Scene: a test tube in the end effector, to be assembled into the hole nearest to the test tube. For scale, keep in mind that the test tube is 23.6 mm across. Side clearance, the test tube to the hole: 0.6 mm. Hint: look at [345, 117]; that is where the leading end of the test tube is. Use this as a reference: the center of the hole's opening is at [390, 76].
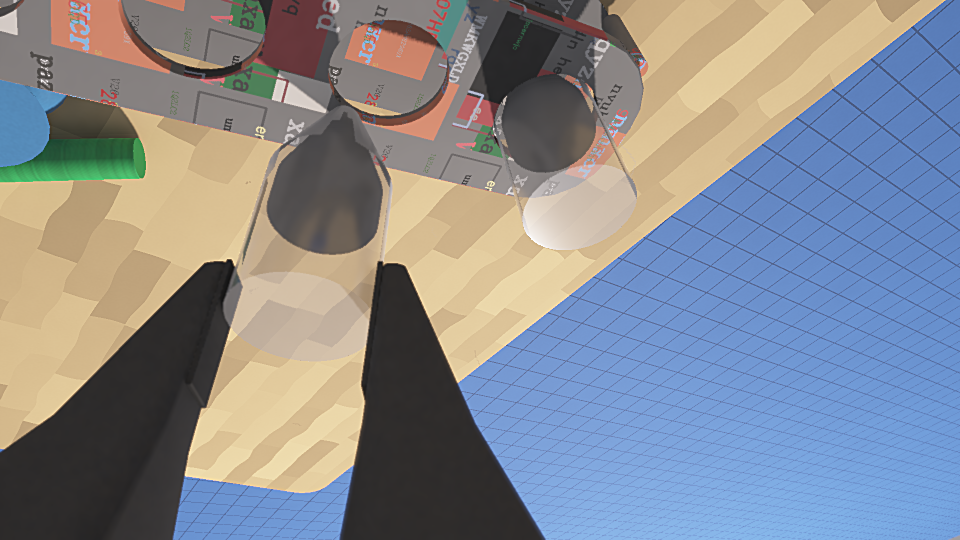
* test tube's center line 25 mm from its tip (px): [327, 198]
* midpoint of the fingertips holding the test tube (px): [308, 273]
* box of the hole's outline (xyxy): [329, 19, 449, 125]
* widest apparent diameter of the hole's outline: 121 px
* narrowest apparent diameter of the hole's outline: 106 px
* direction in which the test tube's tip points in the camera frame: [0.00, -0.76, 0.65]
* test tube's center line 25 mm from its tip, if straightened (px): [350, 197]
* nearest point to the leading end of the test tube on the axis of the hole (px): [390, 81]
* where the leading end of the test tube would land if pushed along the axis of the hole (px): [344, 112]

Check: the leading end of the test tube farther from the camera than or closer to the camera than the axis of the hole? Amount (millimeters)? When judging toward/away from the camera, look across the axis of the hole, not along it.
8.0 mm farther

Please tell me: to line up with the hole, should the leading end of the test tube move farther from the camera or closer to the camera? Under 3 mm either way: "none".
closer

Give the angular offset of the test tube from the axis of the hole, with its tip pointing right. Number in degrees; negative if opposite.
9.8

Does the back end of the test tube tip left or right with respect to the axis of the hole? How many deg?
9.8° left
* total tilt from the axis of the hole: 9.8°
